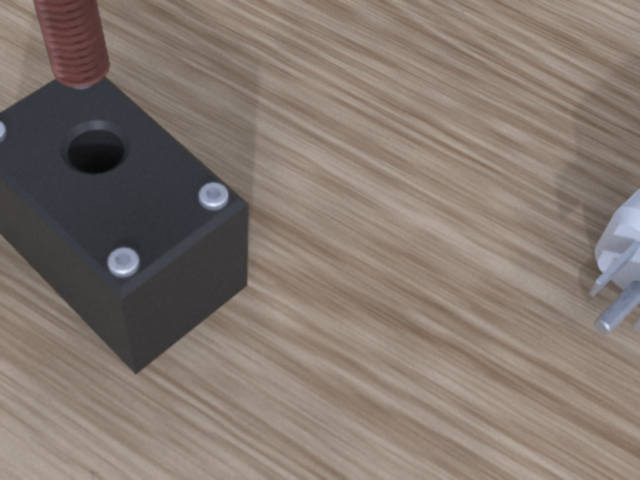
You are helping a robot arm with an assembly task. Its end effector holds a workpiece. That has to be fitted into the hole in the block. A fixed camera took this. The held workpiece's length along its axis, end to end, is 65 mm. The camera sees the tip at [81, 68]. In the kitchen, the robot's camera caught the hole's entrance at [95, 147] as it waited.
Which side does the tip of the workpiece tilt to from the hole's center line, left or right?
Right

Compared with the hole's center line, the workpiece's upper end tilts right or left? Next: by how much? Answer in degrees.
Left, 2.0 degrees

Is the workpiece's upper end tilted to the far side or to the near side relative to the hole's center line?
Far side

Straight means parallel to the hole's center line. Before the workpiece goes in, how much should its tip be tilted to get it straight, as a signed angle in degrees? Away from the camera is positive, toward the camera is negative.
+4.4°

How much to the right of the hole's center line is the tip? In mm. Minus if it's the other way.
0.3

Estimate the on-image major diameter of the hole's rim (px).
57 px

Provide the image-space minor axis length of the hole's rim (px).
44 px

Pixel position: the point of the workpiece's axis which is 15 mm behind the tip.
[67, 11]

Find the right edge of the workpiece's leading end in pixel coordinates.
[109, 63]

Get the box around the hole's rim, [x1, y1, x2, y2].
[66, 125, 123, 169]

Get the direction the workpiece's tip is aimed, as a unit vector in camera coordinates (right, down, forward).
[-0.01, 0.60, 0.80]

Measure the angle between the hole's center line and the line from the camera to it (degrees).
38.8 degrees

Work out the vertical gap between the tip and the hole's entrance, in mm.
26.0 mm

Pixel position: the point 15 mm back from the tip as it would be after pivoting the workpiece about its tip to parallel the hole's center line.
[71, 15]

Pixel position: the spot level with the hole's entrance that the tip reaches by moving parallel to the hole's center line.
[96, 146]
